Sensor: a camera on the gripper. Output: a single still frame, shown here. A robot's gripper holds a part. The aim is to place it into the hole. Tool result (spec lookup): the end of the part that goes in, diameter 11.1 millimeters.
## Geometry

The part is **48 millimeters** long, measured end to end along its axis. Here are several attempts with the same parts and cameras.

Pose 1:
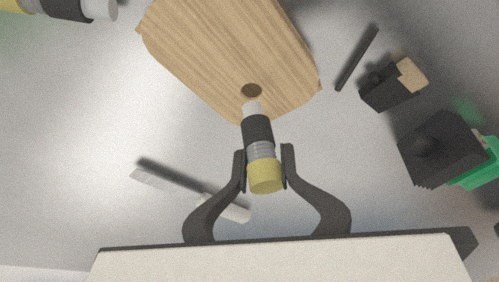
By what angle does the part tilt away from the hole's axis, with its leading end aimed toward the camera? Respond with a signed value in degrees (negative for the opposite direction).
8
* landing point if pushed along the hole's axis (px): (252, 95)

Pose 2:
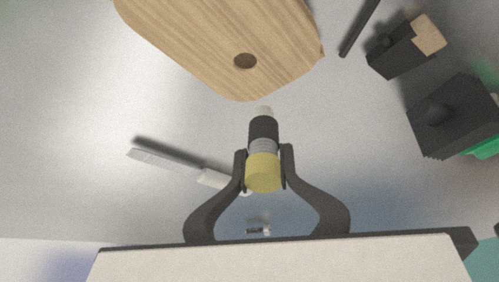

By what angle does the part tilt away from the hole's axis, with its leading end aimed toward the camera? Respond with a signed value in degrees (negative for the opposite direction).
-11
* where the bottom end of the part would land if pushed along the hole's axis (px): (263, 97)

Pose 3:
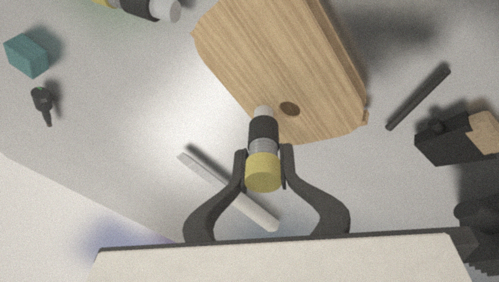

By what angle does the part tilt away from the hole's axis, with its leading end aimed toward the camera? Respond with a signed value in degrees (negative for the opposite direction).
-10
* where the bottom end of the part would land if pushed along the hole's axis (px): (265, 109)

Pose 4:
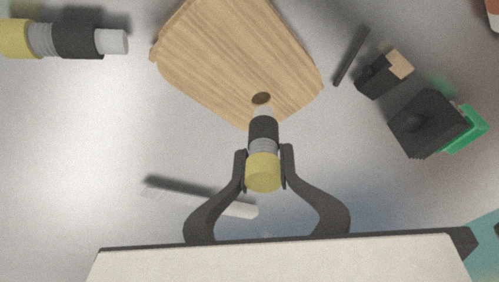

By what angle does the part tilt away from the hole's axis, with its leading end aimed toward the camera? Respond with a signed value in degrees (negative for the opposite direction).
-8
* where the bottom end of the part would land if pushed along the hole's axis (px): (259, 97)
